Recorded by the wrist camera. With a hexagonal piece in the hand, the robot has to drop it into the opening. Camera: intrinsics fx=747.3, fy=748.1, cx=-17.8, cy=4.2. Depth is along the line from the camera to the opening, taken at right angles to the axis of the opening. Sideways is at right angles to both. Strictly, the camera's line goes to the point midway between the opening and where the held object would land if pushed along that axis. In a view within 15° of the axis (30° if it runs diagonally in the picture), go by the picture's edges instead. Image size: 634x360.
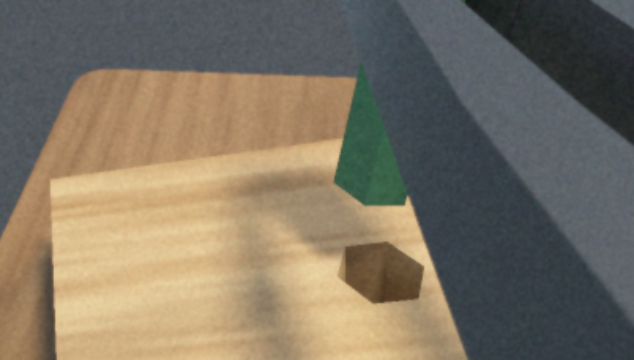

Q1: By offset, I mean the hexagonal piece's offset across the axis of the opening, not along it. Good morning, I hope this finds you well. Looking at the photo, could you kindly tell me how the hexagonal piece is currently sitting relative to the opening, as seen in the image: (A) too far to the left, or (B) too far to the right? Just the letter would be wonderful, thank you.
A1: A
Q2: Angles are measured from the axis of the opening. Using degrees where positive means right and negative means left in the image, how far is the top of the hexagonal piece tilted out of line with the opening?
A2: 9°
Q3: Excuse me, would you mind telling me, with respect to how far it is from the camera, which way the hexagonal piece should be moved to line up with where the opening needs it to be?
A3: Nearer the camera
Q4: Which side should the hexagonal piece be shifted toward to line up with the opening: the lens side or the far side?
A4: the lens side
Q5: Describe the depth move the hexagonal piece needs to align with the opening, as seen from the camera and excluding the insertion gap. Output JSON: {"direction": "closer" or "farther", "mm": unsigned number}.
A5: {"direction": "closer", "mm": 4}
